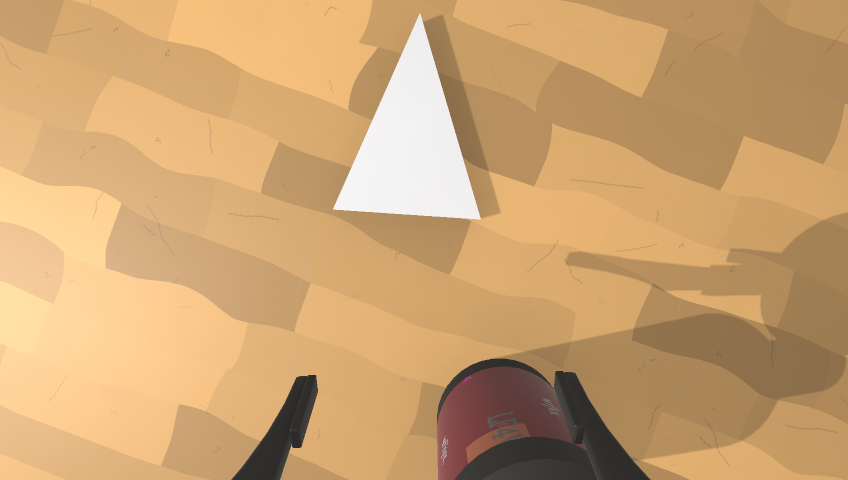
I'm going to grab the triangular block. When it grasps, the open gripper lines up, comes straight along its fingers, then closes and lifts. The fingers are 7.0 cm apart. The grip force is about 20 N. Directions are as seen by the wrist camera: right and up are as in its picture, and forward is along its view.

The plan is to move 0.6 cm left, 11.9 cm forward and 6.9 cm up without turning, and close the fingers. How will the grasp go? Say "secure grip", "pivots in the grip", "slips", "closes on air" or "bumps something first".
bumps something first

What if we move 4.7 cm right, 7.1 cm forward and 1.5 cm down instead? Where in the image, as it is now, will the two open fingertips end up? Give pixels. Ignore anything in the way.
[459, 371] and [621, 369]

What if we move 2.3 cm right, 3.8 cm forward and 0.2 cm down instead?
[401, 358] and [591, 355]

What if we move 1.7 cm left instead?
[260, 382] and [496, 379]

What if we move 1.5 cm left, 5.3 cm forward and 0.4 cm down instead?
[307, 356] and [483, 353]
